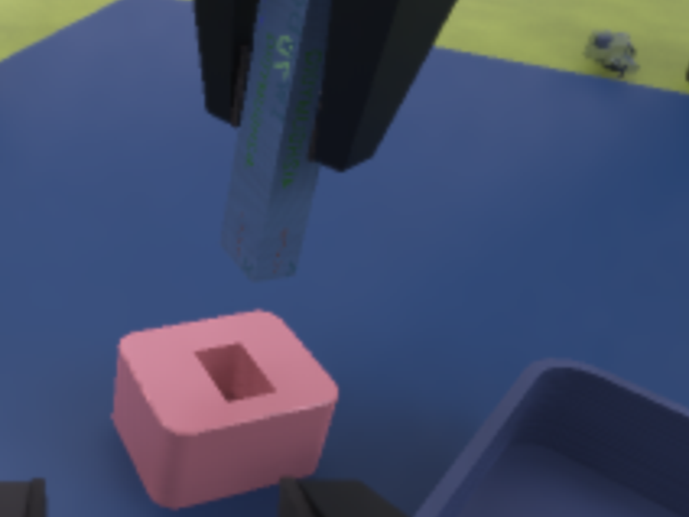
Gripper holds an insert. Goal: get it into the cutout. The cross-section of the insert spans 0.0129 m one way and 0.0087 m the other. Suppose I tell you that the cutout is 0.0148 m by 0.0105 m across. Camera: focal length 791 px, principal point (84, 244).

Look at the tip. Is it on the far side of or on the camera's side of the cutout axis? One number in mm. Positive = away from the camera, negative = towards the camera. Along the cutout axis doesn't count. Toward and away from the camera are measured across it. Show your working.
Tip at (256, 259), cutout at (234, 371)
Gap along the axis ≈ 21.1 mm
Pushed straight in, it lands at (239, 347)
Its miss has a component of 24.3 px away from the camera
Scale that way ≈ 3.26 px/mm
Offset = 24.3 / 3.26 = 7.5 mm
Final answer: +7.5

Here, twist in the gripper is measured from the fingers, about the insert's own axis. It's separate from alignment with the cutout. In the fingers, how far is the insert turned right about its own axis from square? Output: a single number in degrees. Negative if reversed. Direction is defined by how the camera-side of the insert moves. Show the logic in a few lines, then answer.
Across its tip, its midline runs from (235, 263) to (276, 256)
Square in the fingers, that would run from (241, 267) to (270, 252)
So it's rolled about 23° left
Final answer: -23

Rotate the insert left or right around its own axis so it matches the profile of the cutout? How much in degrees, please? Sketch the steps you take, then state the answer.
Across its tip, its midline runs from (235, 263) to (276, 256)
Matched to the cutout, that would run from (235, 263) to (276, 256)
So it's rolled about 0°
Final answer: 0 degrees

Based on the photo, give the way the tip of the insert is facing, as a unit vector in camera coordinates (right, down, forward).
[-0.05, 0.84, 0.54]

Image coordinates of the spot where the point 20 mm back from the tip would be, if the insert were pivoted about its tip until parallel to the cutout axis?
(275, 163)

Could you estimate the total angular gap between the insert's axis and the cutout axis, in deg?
0
